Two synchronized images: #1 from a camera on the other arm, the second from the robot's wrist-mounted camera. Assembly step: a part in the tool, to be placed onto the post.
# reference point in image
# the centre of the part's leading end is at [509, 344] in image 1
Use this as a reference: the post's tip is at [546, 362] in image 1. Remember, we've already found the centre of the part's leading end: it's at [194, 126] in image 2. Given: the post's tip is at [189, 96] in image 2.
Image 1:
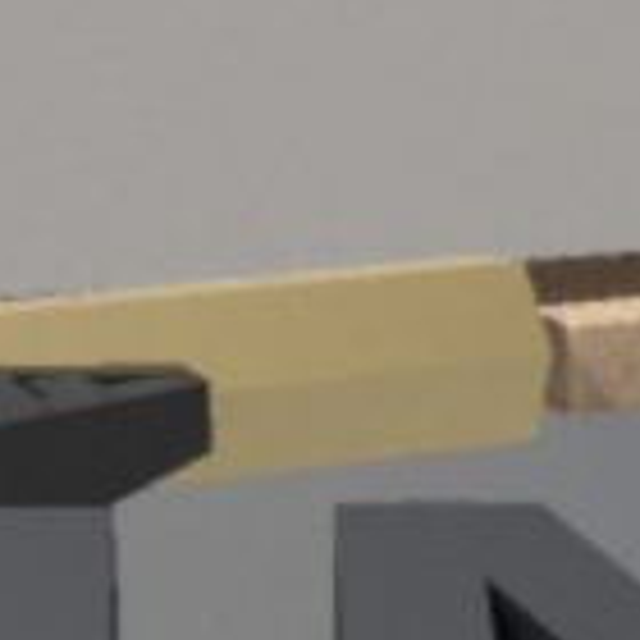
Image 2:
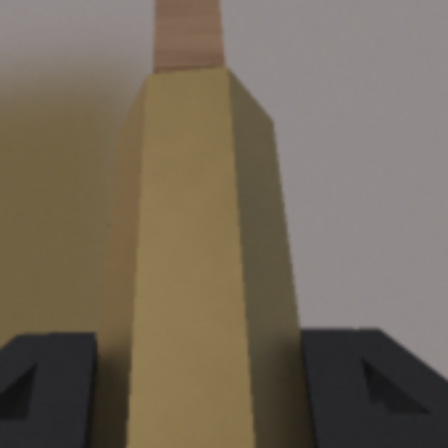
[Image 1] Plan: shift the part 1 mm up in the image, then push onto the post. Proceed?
No. That move goes the wrong way. Roll the part 5° clockwise, as seen from its tail end. Shift the part 1 mm down in the image. Then push it straight on.
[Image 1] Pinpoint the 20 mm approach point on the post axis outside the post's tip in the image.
[272, 391]
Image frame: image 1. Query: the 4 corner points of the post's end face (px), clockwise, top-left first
[524, 307], [567, 323], [570, 418], [527, 399]
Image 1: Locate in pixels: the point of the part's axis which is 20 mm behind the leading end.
[234, 375]
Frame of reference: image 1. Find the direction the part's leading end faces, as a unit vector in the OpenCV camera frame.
[0.94, -0.04, 0.35]
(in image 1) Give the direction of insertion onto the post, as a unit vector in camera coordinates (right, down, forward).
[0.94, -0.03, 0.34]
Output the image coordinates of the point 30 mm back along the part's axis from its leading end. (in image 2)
[199, 399]
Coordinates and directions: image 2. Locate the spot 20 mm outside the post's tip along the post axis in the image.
[194, 248]
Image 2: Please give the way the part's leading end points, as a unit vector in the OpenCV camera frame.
[0.00, -0.53, 0.85]
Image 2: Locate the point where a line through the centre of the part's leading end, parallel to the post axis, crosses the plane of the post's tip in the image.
[194, 109]
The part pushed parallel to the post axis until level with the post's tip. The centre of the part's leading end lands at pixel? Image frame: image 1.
[543, 340]
